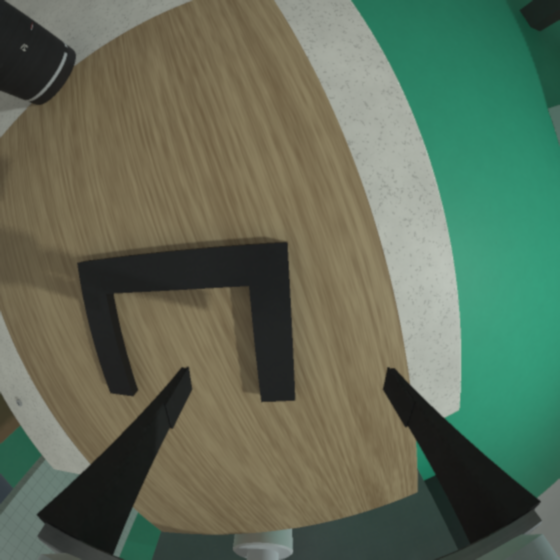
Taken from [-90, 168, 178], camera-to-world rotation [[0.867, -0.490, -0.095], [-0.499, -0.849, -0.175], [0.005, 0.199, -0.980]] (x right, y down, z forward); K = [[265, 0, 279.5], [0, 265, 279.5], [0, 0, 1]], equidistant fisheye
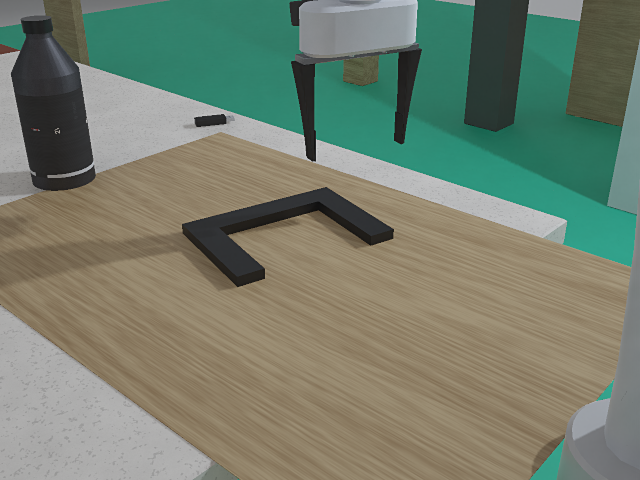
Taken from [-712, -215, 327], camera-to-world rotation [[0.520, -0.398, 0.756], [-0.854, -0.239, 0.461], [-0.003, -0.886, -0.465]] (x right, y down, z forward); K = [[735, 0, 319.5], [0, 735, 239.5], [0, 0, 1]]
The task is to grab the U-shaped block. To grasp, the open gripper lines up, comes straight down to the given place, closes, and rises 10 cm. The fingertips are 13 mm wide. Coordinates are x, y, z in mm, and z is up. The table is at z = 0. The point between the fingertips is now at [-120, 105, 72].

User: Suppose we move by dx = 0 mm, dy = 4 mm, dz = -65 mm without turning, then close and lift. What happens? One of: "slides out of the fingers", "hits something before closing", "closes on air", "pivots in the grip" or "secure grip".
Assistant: secure grip

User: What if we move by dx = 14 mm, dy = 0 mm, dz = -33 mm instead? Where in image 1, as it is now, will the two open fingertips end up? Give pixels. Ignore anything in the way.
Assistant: [226, 338] and [385, 338]

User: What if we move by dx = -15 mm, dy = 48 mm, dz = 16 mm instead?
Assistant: [95, 320] and [320, 331]
